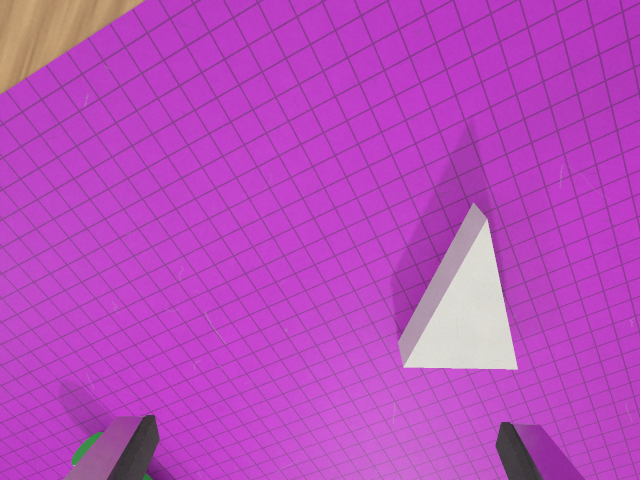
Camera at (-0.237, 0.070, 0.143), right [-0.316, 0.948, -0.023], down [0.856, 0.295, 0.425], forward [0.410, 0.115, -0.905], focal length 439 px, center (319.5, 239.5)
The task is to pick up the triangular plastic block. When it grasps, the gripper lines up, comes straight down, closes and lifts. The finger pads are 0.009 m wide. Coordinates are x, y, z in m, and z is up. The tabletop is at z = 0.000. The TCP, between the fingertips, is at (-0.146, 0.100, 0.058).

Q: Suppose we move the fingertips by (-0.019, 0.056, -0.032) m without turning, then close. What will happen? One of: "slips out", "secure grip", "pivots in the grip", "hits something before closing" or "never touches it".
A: never touches it
